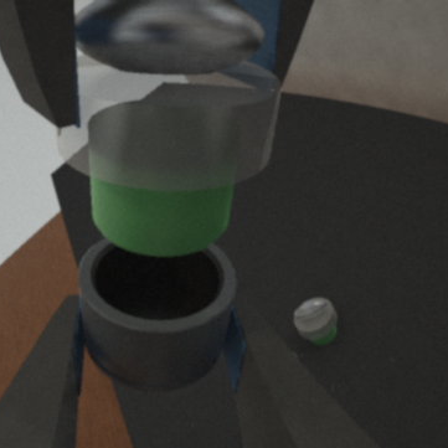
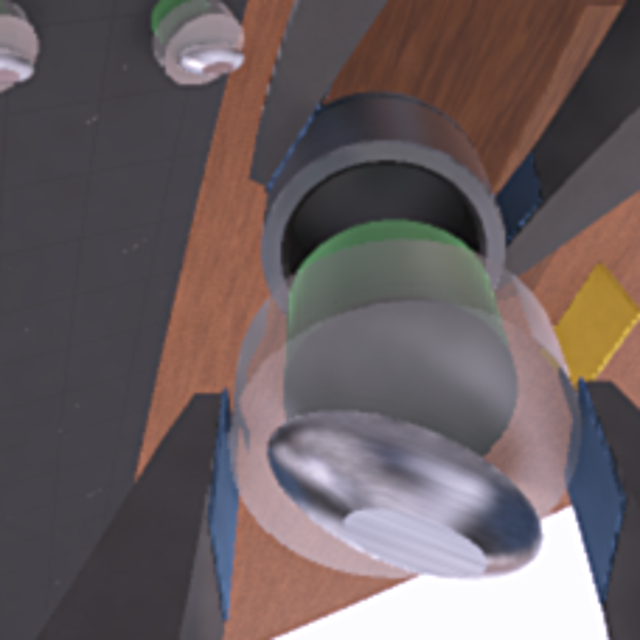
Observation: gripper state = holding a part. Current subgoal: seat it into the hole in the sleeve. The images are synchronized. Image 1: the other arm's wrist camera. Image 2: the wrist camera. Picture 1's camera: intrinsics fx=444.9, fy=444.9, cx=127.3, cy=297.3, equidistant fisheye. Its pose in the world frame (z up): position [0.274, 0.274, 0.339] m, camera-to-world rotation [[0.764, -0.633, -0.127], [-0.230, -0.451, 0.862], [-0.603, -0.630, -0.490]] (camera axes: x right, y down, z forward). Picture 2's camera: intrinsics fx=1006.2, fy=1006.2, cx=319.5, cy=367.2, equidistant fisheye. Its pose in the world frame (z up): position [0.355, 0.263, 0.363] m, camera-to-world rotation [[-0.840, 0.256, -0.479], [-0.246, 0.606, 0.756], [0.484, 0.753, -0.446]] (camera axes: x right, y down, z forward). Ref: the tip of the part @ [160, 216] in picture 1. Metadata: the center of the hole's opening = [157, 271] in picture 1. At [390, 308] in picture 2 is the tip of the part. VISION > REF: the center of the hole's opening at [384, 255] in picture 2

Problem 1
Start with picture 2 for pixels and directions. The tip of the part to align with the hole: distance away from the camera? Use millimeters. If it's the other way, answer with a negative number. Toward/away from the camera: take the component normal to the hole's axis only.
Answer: 0.0

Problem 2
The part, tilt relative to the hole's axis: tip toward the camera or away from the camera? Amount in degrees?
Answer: 0 degrees

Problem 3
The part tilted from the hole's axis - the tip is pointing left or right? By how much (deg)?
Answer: 0 degrees

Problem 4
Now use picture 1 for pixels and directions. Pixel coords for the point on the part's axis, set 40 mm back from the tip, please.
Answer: [168, 23]

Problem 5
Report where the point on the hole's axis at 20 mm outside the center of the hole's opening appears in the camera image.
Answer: [161, 197]

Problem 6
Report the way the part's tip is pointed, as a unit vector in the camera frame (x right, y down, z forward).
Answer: [0.00, 0.71, 0.70]

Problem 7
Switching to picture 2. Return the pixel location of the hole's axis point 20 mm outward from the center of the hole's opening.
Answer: [392, 326]

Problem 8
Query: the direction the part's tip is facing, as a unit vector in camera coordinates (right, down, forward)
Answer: [0.00, -0.57, 0.82]

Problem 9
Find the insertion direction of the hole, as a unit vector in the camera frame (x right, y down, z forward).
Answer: [0.00, -0.57, 0.82]

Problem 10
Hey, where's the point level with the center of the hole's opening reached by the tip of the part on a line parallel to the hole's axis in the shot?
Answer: [384, 255]

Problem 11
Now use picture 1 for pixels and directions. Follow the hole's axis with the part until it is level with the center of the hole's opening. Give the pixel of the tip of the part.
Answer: [157, 271]
